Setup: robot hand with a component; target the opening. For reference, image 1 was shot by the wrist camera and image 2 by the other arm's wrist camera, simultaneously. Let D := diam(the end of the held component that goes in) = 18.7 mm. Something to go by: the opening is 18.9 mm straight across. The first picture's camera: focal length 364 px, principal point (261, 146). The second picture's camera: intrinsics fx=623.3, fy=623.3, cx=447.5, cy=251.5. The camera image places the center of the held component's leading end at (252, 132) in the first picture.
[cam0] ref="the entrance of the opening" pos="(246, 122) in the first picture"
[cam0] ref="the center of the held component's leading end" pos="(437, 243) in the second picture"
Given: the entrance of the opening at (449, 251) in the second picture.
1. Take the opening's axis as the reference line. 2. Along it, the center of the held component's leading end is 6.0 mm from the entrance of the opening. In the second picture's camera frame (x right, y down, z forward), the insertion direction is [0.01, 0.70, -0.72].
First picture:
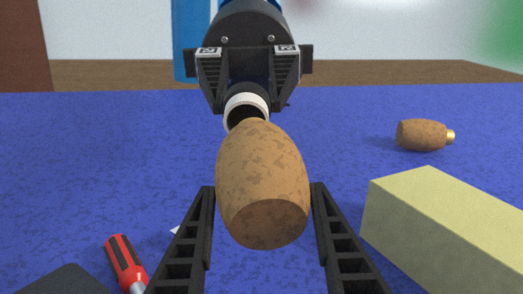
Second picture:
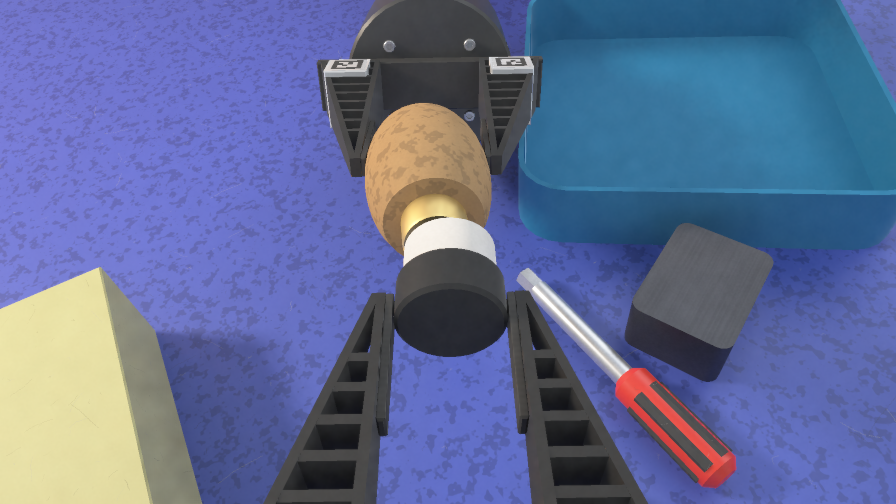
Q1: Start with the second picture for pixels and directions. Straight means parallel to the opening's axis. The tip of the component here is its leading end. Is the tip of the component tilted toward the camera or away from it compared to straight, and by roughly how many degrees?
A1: Toward the camera, 8°
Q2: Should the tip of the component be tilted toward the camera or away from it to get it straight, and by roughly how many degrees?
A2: Away from the camera, 8°
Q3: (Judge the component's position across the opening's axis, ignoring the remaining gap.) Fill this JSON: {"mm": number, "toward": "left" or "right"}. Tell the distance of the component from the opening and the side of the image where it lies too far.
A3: {"mm": 3.2, "toward": "left"}
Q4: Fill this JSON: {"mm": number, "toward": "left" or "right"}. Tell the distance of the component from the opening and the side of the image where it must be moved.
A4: {"mm": 3.2, "toward": "right"}
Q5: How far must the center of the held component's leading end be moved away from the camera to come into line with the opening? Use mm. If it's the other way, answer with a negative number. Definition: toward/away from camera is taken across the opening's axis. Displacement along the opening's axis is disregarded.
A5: -2.8
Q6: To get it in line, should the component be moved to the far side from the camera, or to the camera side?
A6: To the camera side, 2.8 mm.
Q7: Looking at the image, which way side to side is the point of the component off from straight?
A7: Right
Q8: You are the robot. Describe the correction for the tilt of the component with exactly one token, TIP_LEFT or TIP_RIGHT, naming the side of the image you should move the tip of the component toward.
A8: TIP_LEFT
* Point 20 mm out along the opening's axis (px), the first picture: (245, 141)
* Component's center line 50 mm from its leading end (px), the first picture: (265, 206)
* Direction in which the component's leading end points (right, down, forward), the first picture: [-0.12, -0.61, 0.79]
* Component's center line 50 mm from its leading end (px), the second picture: (423, 155)
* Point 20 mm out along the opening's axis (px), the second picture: (448, 201)
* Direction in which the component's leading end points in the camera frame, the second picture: [0.10, 0.59, -0.80]
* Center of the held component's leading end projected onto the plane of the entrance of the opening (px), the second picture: (437, 259)
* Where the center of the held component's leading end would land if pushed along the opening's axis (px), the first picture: (252, 126)
